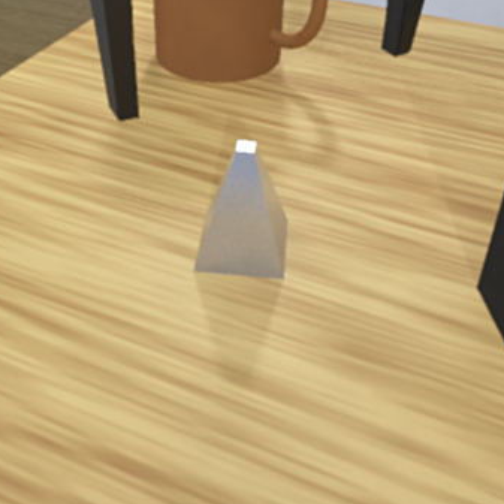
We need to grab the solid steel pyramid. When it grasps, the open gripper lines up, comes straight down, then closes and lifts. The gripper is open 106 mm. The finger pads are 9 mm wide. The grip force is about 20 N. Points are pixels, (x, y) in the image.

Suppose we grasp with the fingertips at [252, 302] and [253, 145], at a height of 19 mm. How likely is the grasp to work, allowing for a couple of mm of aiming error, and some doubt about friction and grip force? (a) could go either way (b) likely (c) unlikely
b
